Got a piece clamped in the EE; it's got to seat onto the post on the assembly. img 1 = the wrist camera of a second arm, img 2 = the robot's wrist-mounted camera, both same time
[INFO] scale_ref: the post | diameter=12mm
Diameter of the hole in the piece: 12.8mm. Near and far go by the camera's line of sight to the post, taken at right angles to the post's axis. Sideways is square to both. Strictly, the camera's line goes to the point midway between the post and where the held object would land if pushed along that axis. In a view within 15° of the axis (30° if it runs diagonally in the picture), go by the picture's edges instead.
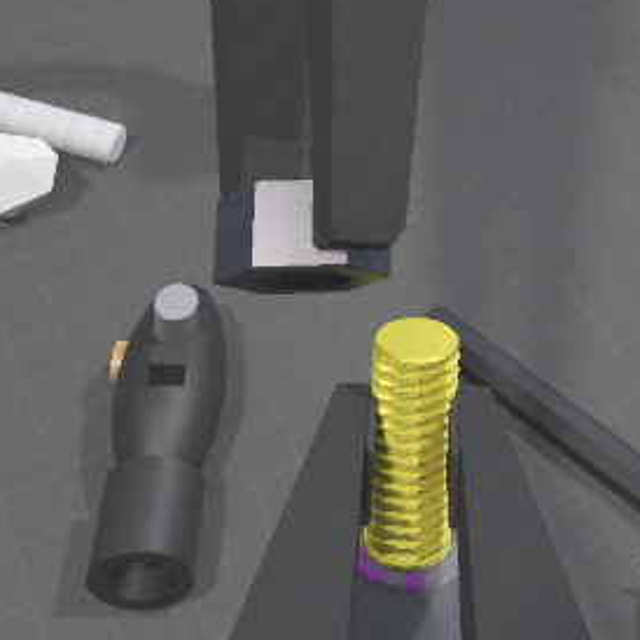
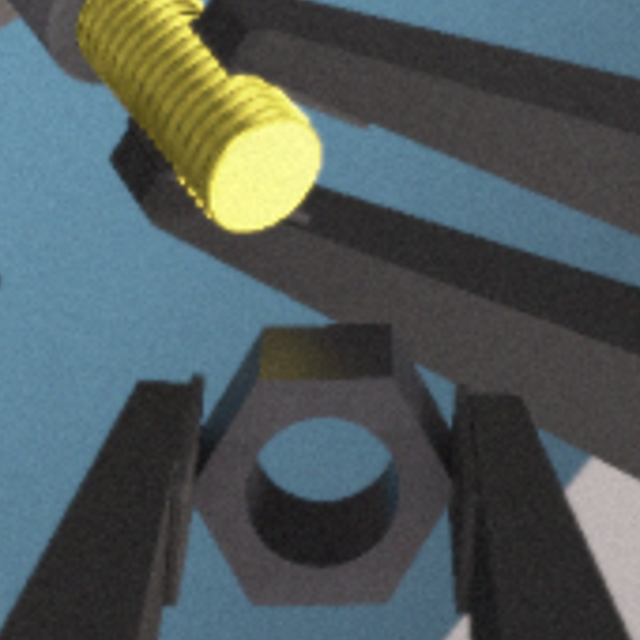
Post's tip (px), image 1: (416, 337)
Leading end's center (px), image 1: (302, 281)
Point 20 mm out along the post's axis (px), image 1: (424, 194)
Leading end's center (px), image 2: (325, 430)
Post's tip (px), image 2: (265, 176)
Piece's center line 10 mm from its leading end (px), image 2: (323, 491)
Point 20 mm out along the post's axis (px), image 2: (380, 312)
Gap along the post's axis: 12.5 mm
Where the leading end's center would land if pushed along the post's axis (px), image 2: (258, 341)
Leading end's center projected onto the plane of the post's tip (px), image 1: (298, 377)
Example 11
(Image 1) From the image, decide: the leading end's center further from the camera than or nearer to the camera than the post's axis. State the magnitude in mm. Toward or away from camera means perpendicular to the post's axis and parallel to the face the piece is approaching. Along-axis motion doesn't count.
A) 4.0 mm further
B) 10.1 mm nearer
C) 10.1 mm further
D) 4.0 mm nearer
B
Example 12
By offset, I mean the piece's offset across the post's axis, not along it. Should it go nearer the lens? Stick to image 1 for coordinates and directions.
No
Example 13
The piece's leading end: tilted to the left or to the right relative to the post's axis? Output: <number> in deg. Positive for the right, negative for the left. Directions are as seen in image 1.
2.8
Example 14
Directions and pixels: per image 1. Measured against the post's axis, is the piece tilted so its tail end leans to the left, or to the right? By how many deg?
2.8° left
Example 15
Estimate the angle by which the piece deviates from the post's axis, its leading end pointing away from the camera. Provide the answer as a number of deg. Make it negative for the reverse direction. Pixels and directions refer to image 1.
-34.9
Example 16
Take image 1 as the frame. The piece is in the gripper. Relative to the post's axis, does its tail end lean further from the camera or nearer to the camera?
Further
